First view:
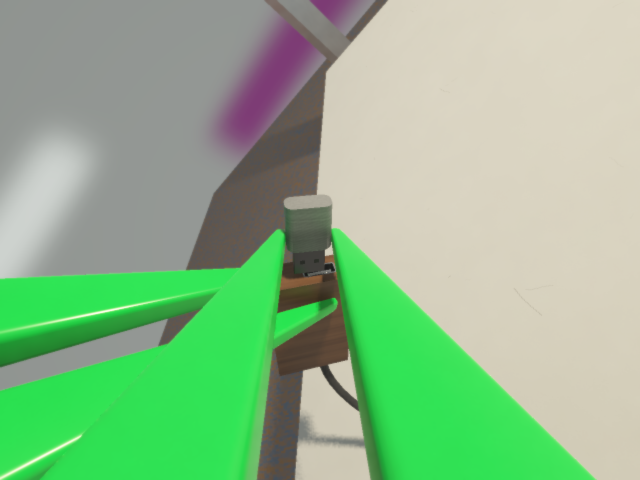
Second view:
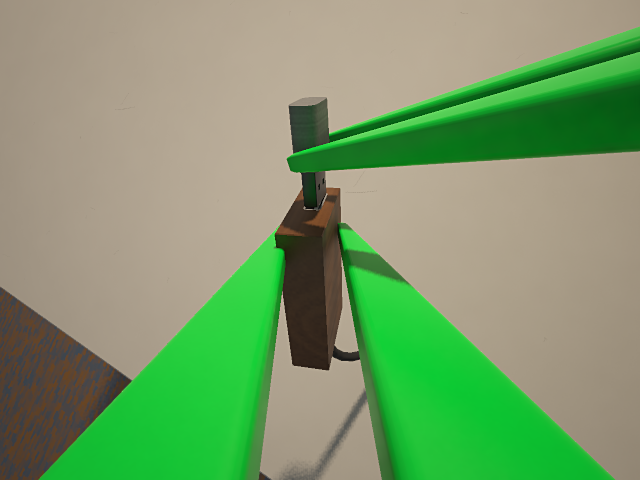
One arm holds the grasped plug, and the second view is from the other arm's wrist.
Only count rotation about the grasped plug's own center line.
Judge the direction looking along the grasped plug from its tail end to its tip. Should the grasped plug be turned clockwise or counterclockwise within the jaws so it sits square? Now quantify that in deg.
Clockwise, 8 degrees

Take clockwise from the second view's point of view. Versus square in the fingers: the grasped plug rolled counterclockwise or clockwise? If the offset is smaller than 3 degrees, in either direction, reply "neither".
Counterclockwise

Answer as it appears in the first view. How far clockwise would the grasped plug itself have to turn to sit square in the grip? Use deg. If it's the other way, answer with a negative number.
8
